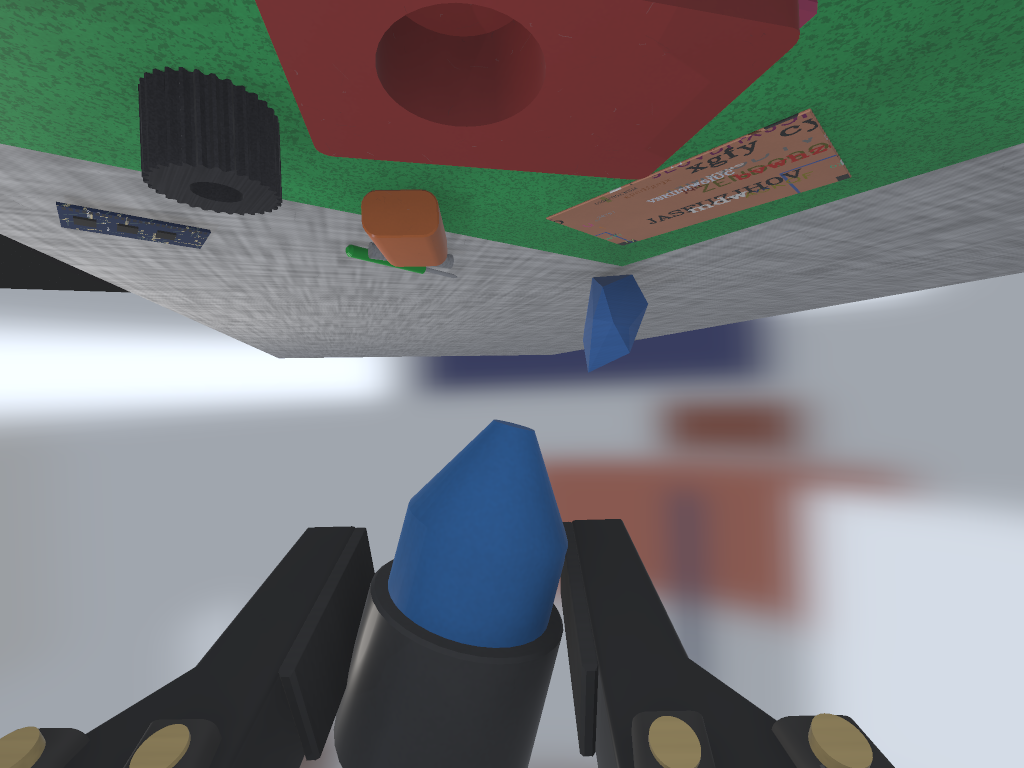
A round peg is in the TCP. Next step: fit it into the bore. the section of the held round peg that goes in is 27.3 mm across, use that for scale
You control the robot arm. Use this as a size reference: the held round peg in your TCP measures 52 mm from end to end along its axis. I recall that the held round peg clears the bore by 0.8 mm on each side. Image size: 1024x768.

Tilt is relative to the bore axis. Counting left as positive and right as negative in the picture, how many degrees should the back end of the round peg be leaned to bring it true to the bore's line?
-17°
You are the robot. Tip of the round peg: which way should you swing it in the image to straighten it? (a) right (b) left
b
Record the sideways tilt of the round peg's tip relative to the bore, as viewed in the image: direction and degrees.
Right, 17°
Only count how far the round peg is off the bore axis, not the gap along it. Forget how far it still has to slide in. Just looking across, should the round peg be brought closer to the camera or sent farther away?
farther away
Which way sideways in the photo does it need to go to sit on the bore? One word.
left
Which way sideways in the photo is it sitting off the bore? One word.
right
